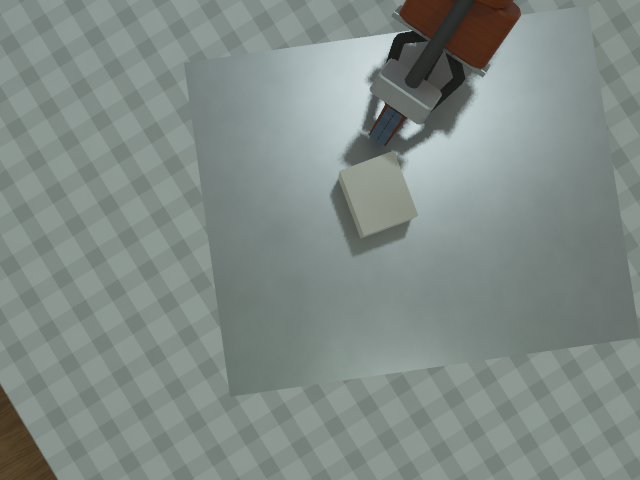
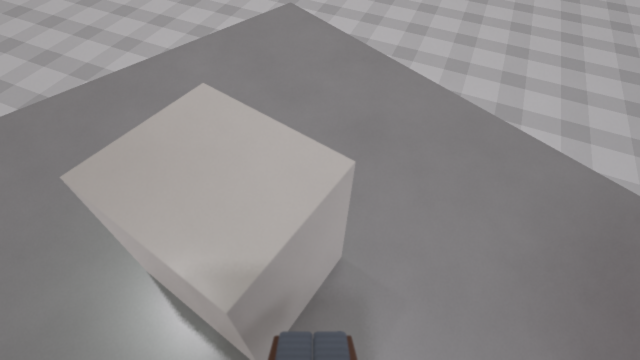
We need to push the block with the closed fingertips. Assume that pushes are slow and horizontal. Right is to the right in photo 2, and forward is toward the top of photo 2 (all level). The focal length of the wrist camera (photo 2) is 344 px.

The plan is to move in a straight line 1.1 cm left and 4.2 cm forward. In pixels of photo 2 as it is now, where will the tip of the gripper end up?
(282, 221)

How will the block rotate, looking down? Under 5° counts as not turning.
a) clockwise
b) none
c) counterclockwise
c
